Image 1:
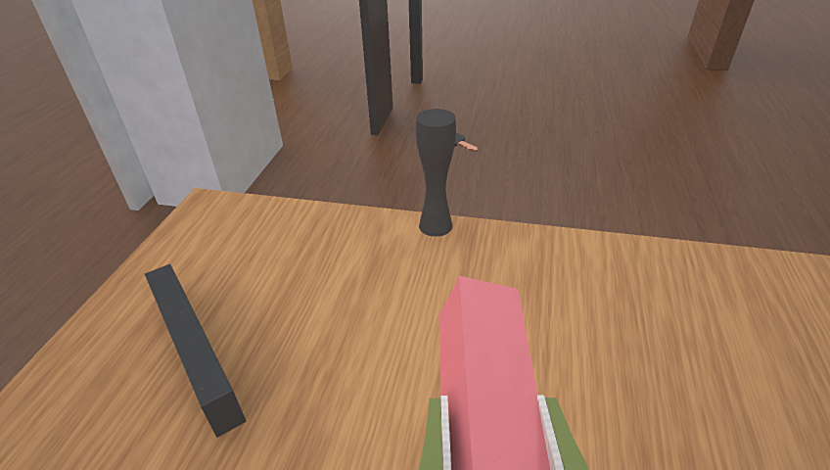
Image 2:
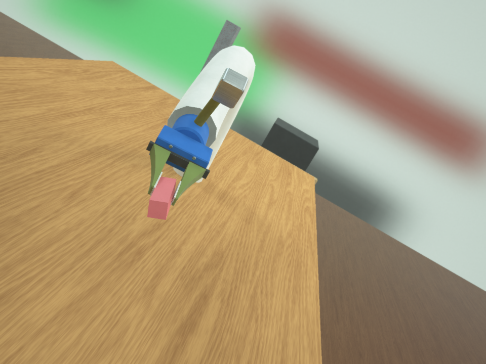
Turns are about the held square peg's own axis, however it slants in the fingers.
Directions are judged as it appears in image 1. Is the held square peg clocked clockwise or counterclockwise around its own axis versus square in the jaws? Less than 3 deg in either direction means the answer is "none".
clockwise

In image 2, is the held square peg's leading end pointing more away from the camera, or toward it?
toward

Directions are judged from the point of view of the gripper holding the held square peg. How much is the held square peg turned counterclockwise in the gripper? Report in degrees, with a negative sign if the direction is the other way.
-18.0
